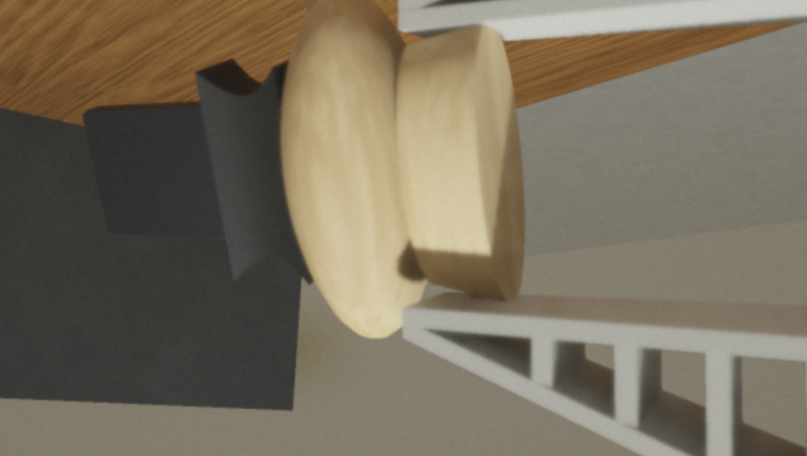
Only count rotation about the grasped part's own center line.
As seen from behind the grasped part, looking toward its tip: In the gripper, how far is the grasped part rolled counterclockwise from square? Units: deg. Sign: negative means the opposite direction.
17.3
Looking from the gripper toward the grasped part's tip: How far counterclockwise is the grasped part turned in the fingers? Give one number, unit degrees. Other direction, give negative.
17.3
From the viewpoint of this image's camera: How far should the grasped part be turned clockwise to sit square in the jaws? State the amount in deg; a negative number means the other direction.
17.3
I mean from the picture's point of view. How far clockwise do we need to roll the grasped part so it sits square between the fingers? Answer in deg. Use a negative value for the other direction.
17.3
